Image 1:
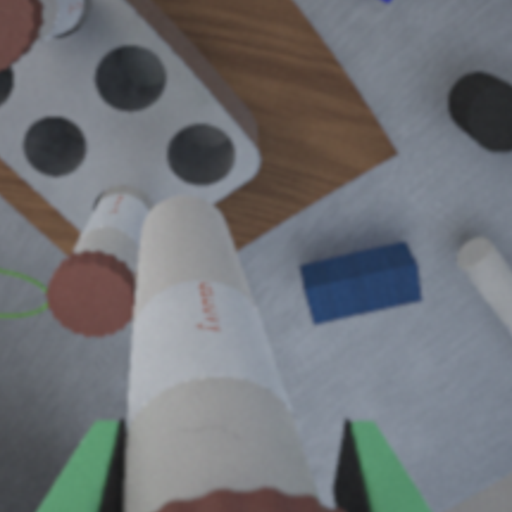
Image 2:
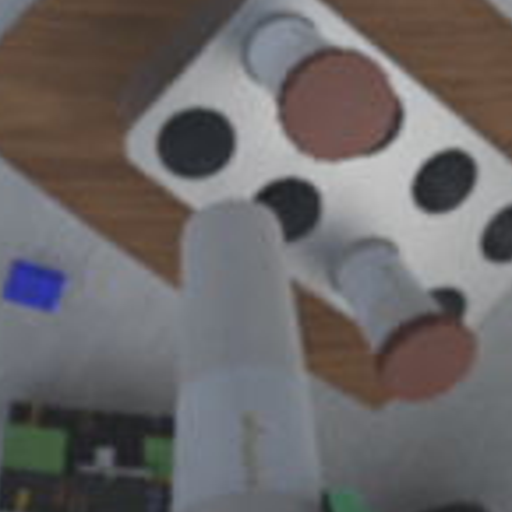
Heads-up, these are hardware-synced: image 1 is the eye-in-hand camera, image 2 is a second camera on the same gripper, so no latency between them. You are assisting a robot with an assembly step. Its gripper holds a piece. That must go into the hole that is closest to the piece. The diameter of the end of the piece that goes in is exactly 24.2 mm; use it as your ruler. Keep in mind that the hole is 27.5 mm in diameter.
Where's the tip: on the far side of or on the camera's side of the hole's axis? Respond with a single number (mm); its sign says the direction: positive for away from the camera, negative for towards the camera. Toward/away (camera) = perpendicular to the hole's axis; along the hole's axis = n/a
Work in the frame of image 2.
-0.1

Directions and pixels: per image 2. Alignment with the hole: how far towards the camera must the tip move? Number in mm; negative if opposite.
-0.1

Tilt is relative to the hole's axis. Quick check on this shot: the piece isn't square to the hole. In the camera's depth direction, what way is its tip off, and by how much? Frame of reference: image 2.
Toward the camera, 7°
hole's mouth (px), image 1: (201, 155)
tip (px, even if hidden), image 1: (184, 234)
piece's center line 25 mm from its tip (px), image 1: (188, 268)
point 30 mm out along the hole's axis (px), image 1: (196, 182)
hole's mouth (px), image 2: (196, 143)
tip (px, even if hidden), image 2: (231, 234)
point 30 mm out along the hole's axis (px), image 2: (208, 177)
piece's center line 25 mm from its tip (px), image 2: (236, 296)

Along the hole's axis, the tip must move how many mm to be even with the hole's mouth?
Can't tell exactly at this size: probably 58 to 86 mm. A closer look would help.
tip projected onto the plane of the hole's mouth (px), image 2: (199, 142)
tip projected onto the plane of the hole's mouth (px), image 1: (198, 155)
